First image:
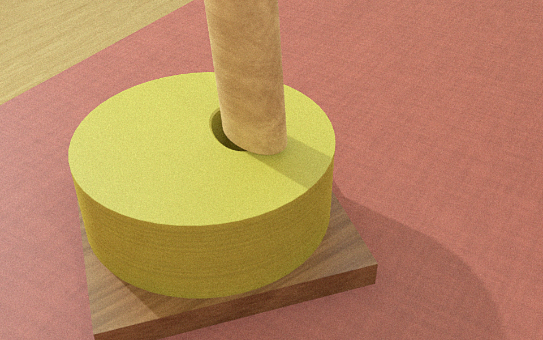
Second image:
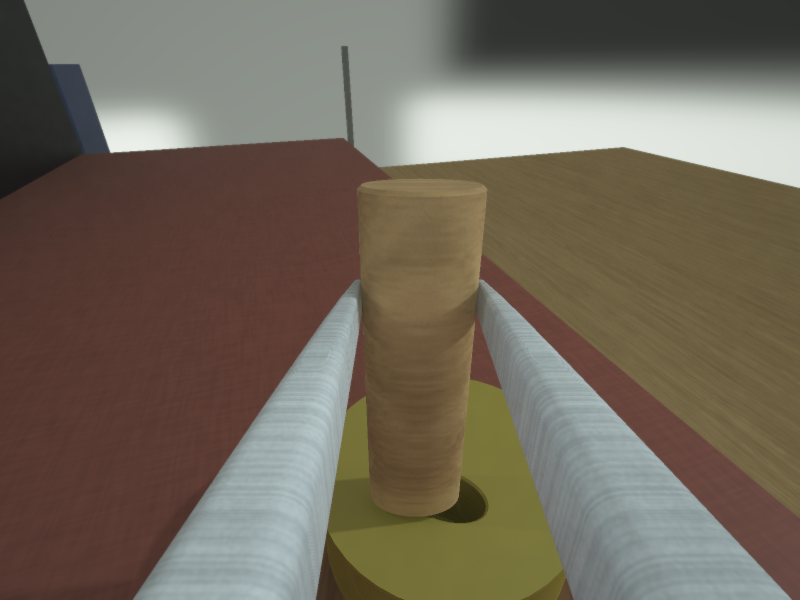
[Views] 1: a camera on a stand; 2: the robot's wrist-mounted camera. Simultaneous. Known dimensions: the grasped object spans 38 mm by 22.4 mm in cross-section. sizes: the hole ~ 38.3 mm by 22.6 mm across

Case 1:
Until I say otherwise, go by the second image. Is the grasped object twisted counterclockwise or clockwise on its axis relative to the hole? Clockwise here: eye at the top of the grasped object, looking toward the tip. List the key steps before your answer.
Across its tip, its midline runs from (373, 494) to (455, 494)
Matched to the hole, that would run from (377, 481) to (453, 508)
So it's rolled about 22° counterclockwise
So: counterclockwise
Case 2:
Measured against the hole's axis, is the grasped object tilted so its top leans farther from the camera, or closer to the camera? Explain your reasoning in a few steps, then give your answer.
Tip at (414, 494)
50 mm back along its center line: (416, 403)
If it were straight, that would be at (415, 410)
The difference has a component of 7.7 px farther from the camera
At about 1.96 px/mm, that's 7.7 / 1.96 = 3.9 mm
Its top leans asin(3.9 / 50) = 4° that way, so its tip points closer to the camera
So: farther
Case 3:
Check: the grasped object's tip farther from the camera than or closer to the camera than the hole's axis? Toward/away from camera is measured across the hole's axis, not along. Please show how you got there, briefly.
The second image: tip at (414, 494), hole at (441, 493)
The first image: tip at (254, 135), hole at (236, 127)
Let g be the gap along the axis, d the offset away from the second image's camera, and s the offset to the right in the second image
s ≈ -11.8 mm
In the second image it looks -2.0 mm out along the axis: 0.57 g + 0.82 d + 0.04 s = -2.0
In the first image it looks -4.1 mm out along the axis: 0.83 g - 0.28 d + 0.48 s = -4.1
Solving: g = 1.0 mm, d = -2.6 mm
So: closer
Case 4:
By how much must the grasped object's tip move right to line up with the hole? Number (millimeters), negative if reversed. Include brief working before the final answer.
Tip at (414, 494), hole at (441, 493)
Gap along the axis ≈ 1.0 mm
Pushed straight in, it lands at (414, 496)
Its miss has a component of 27.3 px left
Scale that way ≈ 2.33 px/mm
Offset = 27.3 / 2.33 = 11.7 mm
So: +11.7
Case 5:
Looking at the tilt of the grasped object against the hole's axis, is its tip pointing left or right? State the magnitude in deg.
0 degrees
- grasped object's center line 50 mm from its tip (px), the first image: (243, 36)
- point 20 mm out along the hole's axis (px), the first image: (234, 89)
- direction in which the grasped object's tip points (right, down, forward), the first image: [0.07, 0.76, 0.64]
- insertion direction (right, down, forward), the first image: [0.00, 0.79, 0.61]
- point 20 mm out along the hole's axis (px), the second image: (443, 462)
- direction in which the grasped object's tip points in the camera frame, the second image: [0.00, 0.90, 0.44]
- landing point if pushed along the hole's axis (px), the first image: (254, 137)
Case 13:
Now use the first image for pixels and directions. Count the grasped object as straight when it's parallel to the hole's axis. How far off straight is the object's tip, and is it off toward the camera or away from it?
2°, away from the camera
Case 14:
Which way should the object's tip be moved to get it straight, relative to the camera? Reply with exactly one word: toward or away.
toward
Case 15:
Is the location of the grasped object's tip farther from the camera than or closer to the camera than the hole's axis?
closer
